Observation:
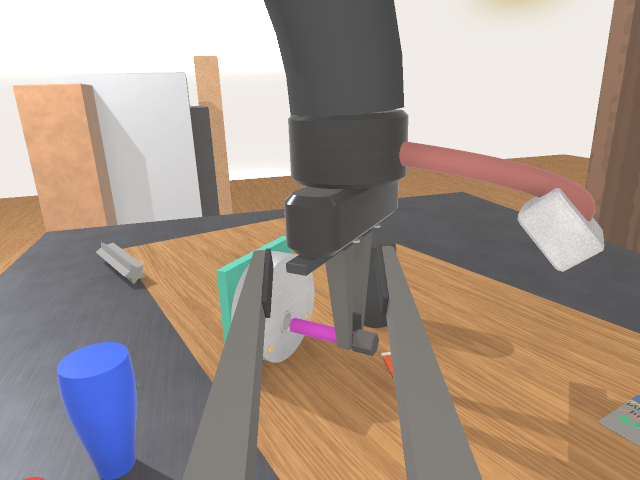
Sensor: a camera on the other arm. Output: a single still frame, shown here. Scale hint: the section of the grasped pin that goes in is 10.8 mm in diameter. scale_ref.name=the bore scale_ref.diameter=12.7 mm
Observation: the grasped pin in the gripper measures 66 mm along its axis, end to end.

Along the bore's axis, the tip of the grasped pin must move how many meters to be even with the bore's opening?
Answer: 0.004 m
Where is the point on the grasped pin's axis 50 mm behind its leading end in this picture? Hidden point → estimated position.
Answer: (353, 339)
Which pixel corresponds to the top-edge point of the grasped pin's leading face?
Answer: (294, 318)
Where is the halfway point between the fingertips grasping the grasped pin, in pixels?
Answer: (350, 341)
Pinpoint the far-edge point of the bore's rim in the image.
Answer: (291, 323)
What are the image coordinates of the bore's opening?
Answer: (287, 322)
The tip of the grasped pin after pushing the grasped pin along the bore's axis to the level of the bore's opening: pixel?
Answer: (288, 323)
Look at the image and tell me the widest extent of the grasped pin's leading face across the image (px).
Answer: 13 px
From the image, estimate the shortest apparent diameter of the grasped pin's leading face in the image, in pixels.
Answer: 6 px
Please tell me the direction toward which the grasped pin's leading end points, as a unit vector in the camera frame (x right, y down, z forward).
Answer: [-0.88, -0.12, 0.46]
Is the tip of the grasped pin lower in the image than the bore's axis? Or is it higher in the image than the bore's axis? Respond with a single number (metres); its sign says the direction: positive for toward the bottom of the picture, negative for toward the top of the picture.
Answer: +0.001
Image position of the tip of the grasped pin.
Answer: (292, 324)
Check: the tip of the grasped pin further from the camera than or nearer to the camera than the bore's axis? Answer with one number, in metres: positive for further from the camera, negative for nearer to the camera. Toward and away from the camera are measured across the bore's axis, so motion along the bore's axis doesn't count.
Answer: +0.001
